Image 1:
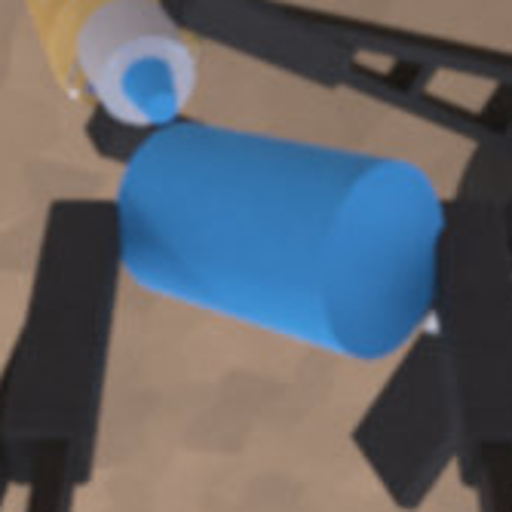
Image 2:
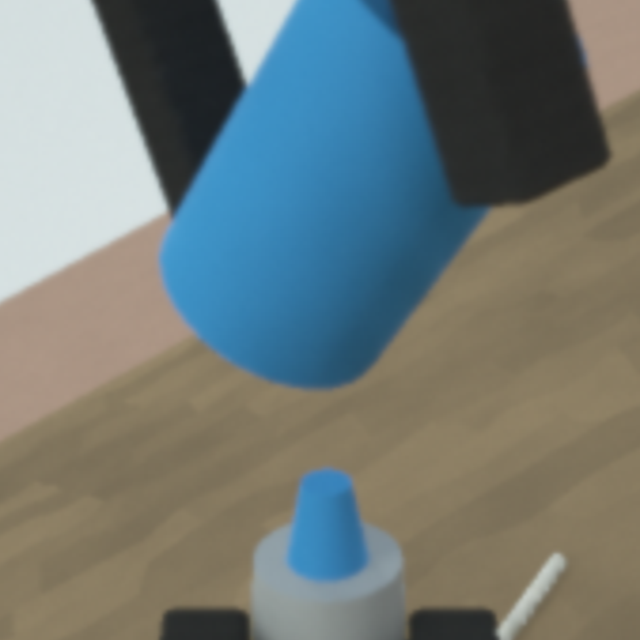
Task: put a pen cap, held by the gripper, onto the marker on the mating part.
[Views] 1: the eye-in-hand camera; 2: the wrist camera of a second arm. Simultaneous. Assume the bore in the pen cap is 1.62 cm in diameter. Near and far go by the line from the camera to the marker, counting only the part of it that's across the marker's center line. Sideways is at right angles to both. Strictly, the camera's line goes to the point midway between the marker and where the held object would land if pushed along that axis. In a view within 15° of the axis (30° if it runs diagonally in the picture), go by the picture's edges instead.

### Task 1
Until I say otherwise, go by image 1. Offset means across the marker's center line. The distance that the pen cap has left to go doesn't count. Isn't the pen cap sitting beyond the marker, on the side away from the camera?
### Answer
Yes
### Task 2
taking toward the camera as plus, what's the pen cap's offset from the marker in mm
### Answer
-2 mm
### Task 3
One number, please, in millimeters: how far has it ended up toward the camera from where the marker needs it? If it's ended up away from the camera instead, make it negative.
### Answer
-2 mm
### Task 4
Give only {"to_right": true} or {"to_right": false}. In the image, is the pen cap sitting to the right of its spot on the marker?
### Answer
{"to_right": false}
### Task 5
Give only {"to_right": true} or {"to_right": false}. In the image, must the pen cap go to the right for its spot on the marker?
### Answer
{"to_right": true}
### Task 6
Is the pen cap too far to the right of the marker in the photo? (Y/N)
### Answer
N
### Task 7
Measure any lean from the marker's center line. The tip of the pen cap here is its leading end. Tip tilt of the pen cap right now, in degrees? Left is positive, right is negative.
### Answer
+32.7°
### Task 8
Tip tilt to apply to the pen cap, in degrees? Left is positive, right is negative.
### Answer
-32.7°
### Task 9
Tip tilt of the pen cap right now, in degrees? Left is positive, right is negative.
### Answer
+32.7°
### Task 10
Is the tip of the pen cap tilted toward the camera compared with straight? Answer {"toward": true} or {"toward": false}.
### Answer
{"toward": false}
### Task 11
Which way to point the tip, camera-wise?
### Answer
Toward the camera.
